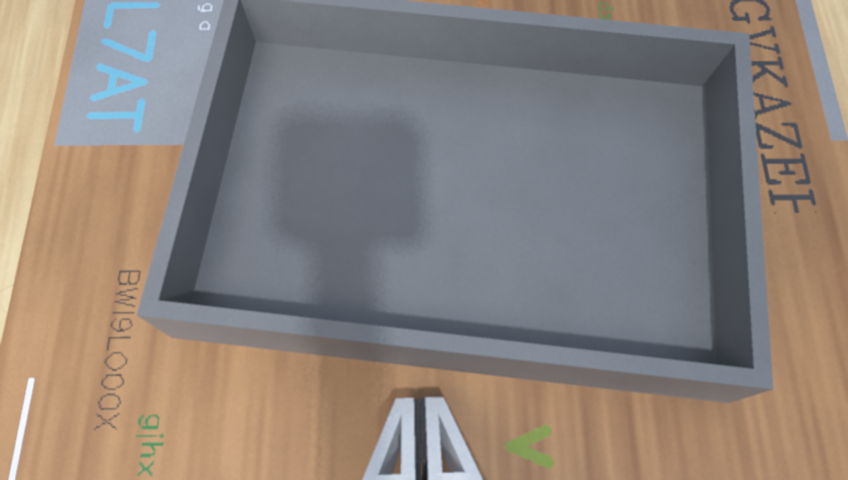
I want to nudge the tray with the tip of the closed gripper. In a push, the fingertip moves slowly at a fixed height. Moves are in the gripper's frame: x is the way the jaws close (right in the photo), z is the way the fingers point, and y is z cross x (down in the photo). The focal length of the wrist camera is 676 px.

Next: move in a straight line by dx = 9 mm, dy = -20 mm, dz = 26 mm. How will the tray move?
It slides along with almost no turn.

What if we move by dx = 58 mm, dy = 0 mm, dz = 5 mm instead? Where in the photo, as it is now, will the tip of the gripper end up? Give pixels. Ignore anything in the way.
(654, 386)
